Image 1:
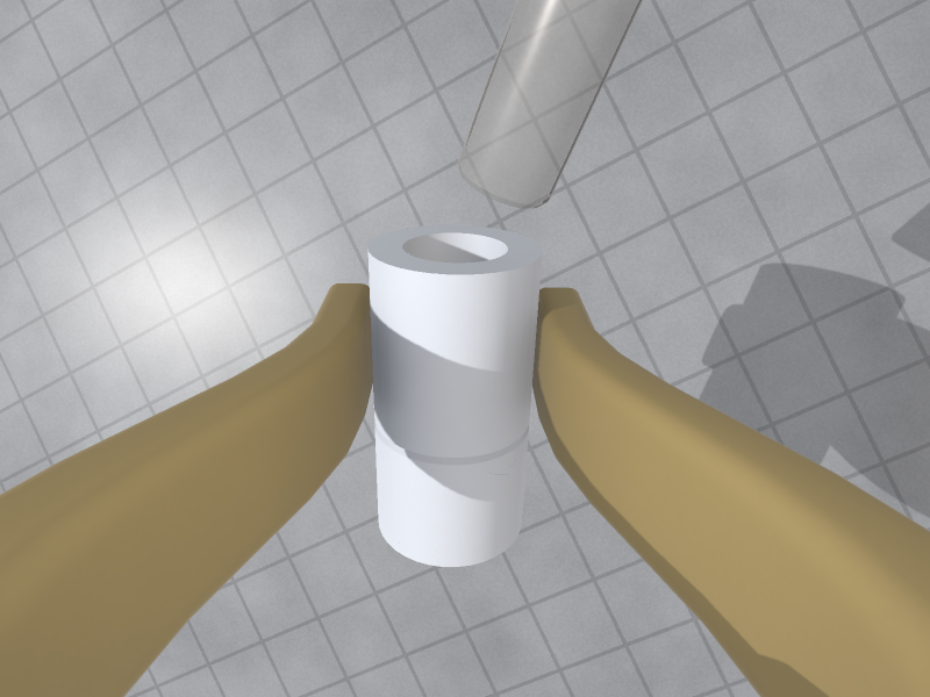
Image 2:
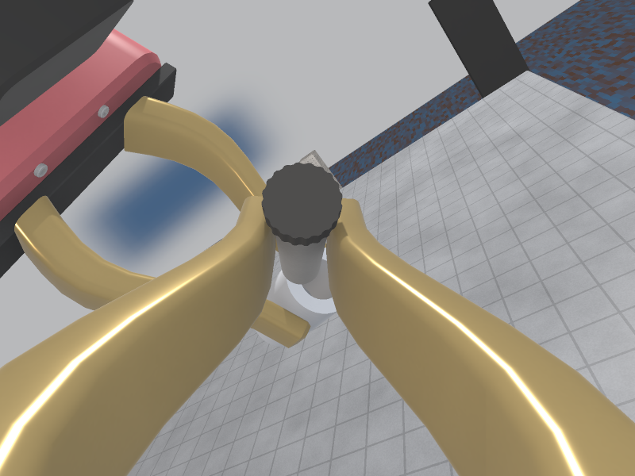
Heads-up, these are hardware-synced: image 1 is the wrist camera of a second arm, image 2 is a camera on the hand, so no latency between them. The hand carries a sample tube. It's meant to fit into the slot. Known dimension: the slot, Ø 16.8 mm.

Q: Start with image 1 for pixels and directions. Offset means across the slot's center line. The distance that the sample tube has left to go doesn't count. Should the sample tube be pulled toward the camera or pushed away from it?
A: pushed
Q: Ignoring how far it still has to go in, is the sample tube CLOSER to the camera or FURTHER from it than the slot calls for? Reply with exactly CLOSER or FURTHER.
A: CLOSER
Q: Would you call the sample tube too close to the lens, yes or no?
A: Yes
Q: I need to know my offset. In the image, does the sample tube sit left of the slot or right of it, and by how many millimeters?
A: Right of it, 7 mm
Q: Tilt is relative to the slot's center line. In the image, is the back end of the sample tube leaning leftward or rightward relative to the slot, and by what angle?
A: Rightward, 19°
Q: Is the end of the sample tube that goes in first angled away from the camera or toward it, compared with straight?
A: away
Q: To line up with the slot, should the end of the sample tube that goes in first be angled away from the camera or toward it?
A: toward
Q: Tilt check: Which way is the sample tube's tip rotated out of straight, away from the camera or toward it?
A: The tip is rotated 12° away from the camera.
